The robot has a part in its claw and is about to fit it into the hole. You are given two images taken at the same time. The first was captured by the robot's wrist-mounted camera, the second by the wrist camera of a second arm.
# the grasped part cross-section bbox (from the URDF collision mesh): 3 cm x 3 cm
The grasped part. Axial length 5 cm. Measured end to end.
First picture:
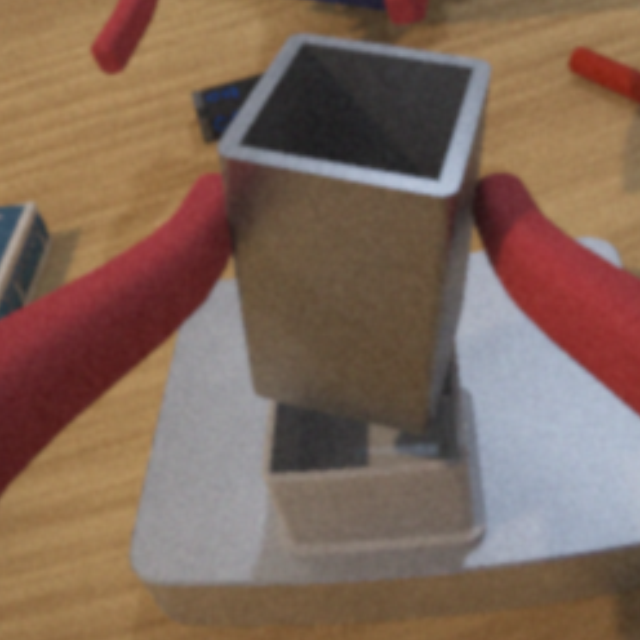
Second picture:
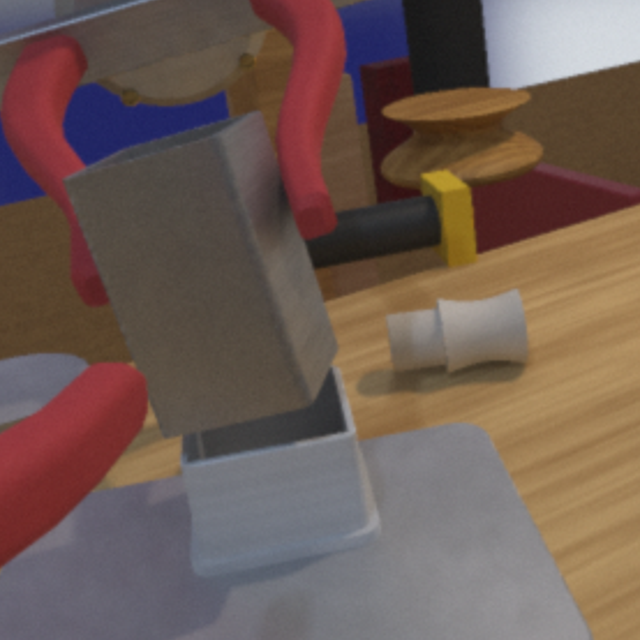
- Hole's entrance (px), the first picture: (363, 396)
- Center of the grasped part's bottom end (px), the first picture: (362, 345)
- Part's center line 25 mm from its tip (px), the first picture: (362, 242)
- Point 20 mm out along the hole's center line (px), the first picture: (344, 314)
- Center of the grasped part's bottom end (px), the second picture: (255, 389)
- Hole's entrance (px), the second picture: (265, 410)
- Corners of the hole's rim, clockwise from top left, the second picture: (191, 392), (332, 366), (348, 431), (187, 462)
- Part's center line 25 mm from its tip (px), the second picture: (213, 272)
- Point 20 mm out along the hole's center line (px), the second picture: (248, 320)
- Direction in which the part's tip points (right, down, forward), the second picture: [0.28, 0.92, 0.28]
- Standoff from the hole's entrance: 7.4 mm
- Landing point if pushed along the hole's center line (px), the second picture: (261, 422)
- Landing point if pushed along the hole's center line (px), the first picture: (368, 374)
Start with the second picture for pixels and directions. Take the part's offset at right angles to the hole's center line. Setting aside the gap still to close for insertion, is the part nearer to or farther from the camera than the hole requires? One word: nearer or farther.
nearer
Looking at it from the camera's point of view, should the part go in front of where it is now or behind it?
behind
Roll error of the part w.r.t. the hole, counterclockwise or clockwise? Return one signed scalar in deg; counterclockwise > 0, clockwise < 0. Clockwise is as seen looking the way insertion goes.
-16
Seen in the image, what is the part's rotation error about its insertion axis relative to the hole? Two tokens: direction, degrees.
clockwise 16
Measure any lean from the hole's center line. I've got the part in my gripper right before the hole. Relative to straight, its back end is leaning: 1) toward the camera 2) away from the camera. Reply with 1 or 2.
2
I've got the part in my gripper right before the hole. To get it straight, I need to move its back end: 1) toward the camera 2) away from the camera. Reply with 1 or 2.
1
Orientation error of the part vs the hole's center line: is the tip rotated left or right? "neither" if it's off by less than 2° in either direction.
Right
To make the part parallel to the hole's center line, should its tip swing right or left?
Left
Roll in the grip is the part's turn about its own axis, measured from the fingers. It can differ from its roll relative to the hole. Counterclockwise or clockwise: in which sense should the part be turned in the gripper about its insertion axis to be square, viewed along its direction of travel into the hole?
Counterclockwise
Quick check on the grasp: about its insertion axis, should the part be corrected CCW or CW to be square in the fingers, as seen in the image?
CCW
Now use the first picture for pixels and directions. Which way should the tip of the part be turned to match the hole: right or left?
Right
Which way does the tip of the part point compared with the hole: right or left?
Left
